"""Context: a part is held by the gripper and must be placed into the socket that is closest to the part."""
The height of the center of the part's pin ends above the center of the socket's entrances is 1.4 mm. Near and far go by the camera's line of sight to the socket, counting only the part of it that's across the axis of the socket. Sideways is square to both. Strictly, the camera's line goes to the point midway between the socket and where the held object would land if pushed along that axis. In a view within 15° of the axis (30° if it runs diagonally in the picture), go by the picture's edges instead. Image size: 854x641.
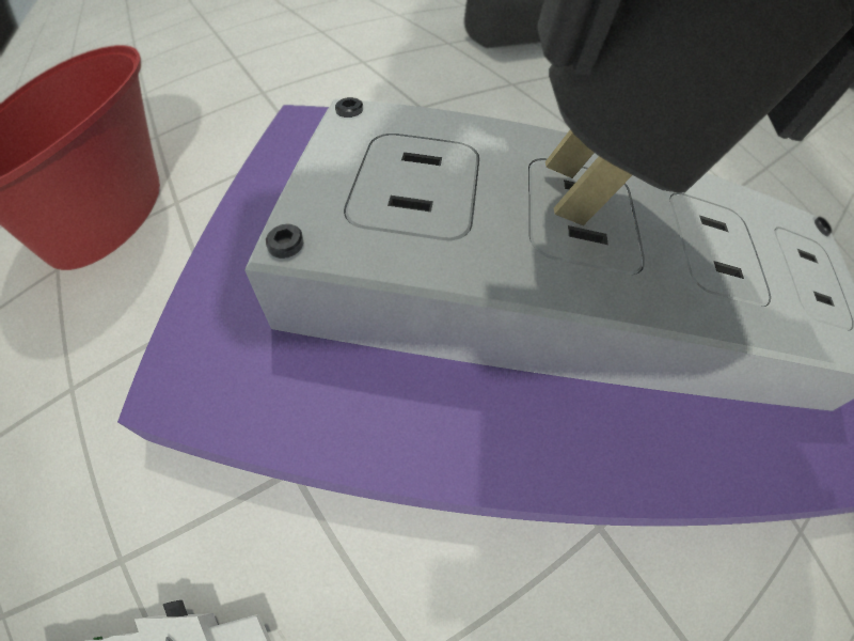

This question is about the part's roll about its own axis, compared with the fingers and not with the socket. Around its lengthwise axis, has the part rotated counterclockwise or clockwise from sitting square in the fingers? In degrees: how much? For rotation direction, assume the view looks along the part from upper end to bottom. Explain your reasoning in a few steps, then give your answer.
Across its bottom, its midline runs from (548, 187) to (576, 199)
Square in the fingers, that would run from (548, 187) to (576, 199)
So it's rolled about 0°
=> 0 deg
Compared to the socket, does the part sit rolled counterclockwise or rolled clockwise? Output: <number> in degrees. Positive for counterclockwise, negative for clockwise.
5
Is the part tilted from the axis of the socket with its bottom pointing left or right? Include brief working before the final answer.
Bottom at (562, 193)
30 mm back along its center line: (665, 72)
If it were straight, that would be at (616, 49)
The difference has a component of 55.2 px right
At about 6.8 px/mm, that's 55.2 / 6.8 = 8.1 mm
Its upper end leans asin(8.1 / 30) = 16° that way, so its bottom points left
=> Left
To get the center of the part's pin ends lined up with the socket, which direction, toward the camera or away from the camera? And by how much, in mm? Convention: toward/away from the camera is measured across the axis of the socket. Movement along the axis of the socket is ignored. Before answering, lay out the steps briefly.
Bottom at (562, 193), socket at (585, 210)
Gap along the axis ≈ 1.4 mm
Pushed straight in, it lands at (560, 198)
Its miss has a component of 0.2 px away from the camera
Scale that way ≈ 3.33 px/mm
Offset = 0.2 / 3.33 = 0.1 mm
=> Toward, 0.1 mm
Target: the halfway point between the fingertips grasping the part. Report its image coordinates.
(685, 82)
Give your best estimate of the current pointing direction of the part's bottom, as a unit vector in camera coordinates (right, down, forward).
[-0.36, 0.45, 0.82]
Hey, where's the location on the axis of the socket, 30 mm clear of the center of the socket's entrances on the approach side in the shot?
(645, 71)
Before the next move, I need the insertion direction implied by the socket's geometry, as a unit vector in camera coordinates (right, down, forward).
[-0.07, 0.51, 0.86]
